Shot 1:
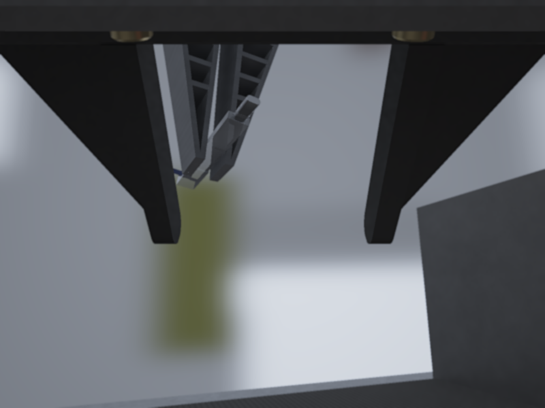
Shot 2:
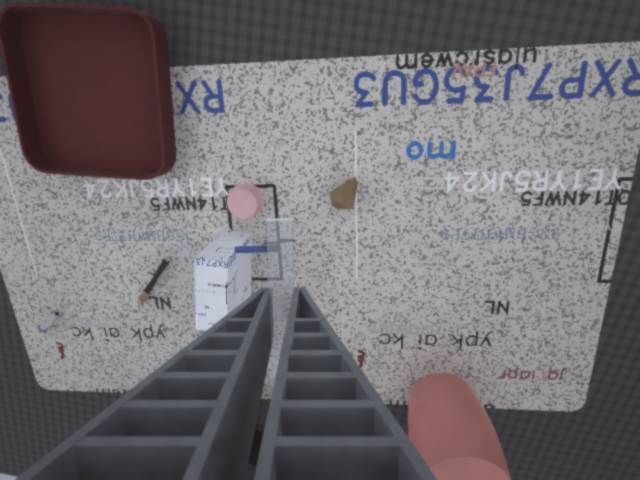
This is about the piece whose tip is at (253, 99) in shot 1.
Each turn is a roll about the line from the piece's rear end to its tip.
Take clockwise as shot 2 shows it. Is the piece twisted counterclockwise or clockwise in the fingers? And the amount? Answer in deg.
Counterclockwise, 6 degrees
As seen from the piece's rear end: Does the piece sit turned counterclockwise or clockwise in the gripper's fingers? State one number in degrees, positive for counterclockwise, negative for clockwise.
6
